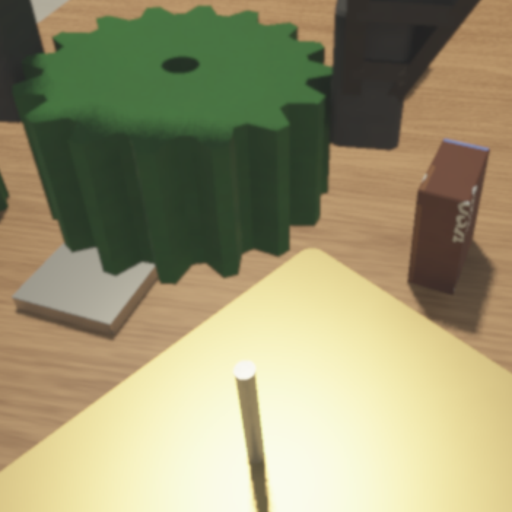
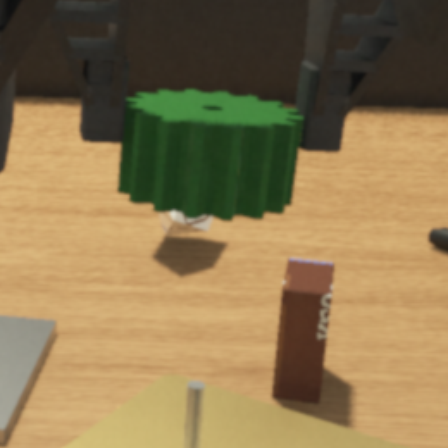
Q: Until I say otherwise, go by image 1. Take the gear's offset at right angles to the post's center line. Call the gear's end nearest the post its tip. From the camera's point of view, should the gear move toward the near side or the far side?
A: Toward the far side.
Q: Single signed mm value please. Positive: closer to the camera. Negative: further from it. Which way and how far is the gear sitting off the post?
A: 3.9
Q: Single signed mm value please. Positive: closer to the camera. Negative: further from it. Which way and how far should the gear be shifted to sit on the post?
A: -3.9
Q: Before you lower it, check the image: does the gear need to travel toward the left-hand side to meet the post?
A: No
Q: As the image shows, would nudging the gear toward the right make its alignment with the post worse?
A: No
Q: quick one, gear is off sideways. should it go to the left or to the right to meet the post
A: to the right
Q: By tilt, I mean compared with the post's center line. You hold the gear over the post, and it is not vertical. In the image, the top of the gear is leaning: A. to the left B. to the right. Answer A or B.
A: B
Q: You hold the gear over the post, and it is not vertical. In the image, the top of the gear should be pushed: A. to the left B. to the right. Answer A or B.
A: A
